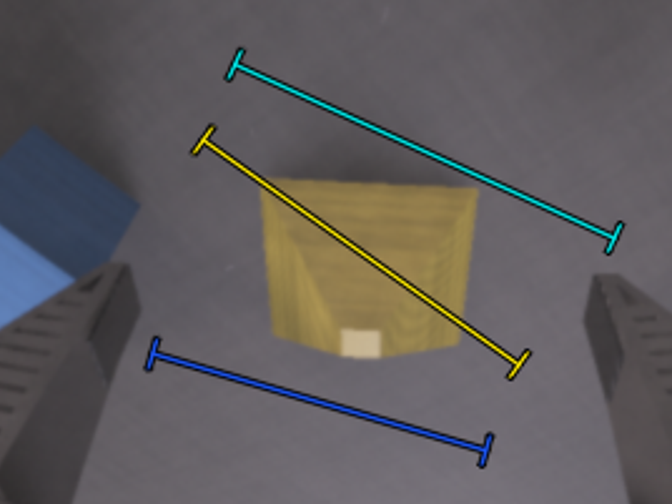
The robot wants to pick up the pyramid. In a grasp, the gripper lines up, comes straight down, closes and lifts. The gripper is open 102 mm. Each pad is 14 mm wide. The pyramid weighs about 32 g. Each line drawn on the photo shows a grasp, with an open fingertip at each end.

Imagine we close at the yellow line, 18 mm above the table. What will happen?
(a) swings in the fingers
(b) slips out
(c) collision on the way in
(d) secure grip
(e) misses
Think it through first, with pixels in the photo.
Open fingertips: [203, 140] and [518, 364]
Way in: clear.
The fingers overlap it by 10 mm from their tips.
They meet a corner or a slope.
That's too steep for friction to hold.
Answer: b
